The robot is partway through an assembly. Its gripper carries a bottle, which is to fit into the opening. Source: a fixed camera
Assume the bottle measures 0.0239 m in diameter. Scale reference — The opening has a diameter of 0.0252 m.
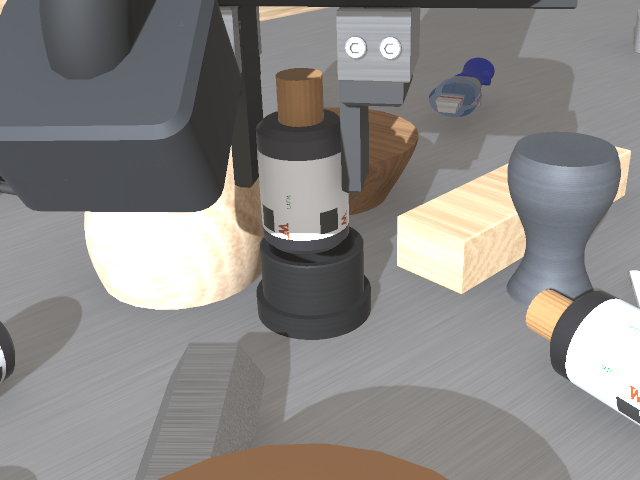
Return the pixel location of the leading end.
[306, 237]
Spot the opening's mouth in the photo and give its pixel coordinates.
[311, 241]
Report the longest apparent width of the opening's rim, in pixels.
88
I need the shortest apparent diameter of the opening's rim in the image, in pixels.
40
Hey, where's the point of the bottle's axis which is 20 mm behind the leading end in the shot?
[303, 171]
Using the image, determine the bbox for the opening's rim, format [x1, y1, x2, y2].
[267, 222, 355, 262]
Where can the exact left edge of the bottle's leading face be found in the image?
[271, 239]
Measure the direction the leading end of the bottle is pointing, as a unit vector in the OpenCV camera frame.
[0.03, 0.89, 0.45]
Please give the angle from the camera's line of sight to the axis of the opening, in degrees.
63
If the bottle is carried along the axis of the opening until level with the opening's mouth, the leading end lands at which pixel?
[307, 248]
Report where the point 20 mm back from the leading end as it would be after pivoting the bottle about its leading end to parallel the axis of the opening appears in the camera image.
[303, 171]
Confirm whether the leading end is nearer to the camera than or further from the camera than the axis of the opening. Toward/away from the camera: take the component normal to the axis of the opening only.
nearer
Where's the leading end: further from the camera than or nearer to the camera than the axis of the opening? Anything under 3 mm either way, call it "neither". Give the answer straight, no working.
nearer
